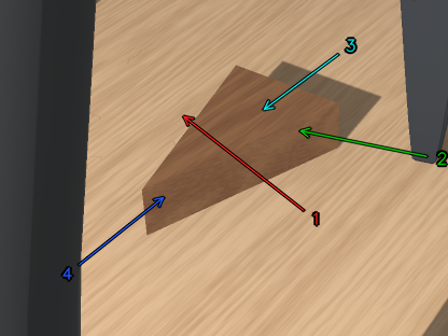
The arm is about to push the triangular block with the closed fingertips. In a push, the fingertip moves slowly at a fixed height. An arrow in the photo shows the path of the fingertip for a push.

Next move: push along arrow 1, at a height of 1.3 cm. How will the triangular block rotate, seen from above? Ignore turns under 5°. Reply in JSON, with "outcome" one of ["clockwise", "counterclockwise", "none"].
{"outcome": "clockwise"}
